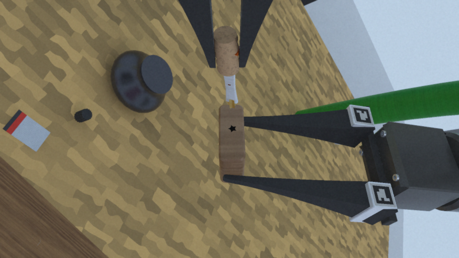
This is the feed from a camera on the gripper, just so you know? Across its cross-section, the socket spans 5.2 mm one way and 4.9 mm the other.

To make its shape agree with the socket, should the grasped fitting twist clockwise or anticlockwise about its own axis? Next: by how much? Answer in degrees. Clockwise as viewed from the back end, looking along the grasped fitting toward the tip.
Unclear from this view: probably between 2° clockwise and 35° anticlockwise. I'd look again from closer, or from another side.
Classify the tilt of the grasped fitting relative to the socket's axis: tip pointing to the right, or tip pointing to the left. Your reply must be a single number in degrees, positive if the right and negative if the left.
+3
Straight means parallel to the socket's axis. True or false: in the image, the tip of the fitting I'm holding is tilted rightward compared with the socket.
True
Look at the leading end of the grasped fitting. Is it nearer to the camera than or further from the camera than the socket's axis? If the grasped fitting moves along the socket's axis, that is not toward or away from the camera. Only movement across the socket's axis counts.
Further
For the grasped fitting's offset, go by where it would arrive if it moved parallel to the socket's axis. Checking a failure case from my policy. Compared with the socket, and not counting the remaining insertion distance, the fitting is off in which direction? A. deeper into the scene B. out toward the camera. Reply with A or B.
A
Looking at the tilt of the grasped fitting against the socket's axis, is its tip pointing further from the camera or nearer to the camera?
Further
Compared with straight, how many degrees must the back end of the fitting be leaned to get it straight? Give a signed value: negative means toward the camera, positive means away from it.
+5°
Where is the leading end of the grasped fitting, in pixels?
[232, 105]
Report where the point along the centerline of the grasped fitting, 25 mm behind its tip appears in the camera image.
[229, 80]
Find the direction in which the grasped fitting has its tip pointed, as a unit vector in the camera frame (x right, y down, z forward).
[0.06, 0.45, 0.89]
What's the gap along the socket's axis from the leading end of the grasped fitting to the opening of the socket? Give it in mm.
17.7 mm
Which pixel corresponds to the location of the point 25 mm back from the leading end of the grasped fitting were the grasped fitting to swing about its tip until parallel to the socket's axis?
[232, 77]
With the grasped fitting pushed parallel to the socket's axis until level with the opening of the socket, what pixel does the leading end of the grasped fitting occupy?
[232, 122]
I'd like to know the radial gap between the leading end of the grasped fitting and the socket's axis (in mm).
4.4
